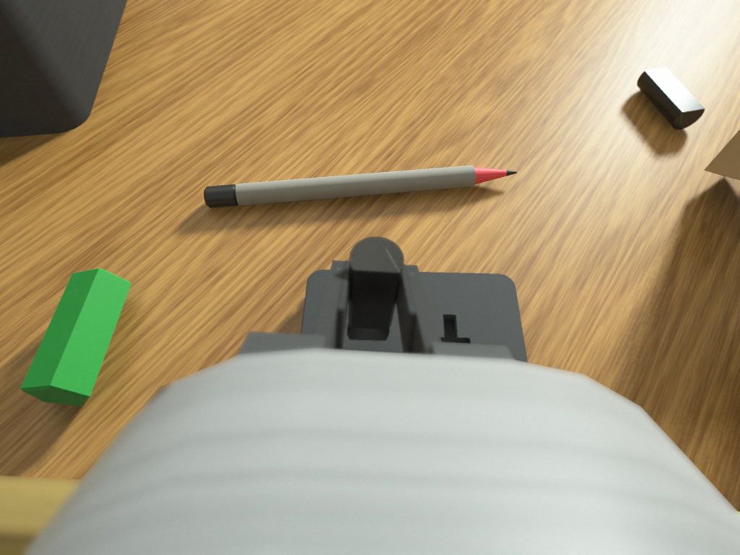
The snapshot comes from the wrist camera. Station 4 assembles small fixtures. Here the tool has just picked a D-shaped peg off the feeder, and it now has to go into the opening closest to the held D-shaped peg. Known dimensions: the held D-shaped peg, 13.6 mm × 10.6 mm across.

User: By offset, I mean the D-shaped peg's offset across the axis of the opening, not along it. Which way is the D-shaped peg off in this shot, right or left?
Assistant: It's off to the right.

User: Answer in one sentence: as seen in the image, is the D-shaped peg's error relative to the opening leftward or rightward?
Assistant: Its error is rightward.

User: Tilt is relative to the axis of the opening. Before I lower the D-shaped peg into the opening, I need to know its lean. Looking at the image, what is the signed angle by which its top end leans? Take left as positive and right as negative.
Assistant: -3°

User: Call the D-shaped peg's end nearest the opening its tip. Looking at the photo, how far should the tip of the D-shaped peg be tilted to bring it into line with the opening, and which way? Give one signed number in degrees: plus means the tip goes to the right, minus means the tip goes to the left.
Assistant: 3°

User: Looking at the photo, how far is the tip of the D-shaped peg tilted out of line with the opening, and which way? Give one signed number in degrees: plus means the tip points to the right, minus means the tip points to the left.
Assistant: -3°
